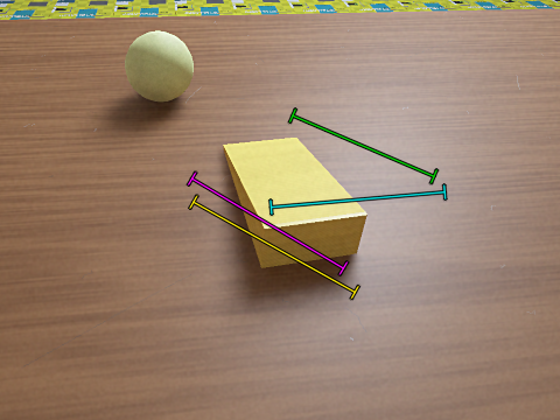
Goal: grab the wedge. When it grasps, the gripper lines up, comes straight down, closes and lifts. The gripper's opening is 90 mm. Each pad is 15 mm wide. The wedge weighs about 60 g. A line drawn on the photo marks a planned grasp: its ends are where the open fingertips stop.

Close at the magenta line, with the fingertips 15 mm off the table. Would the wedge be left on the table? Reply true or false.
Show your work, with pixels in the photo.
Open fingertips: (192, 178) and (343, 268)
Way in: clear.
The fingers overlap it by 10 mm from their tips.
They meet a corner or a slope.
That's too steep for friction to hold.
Answer: true
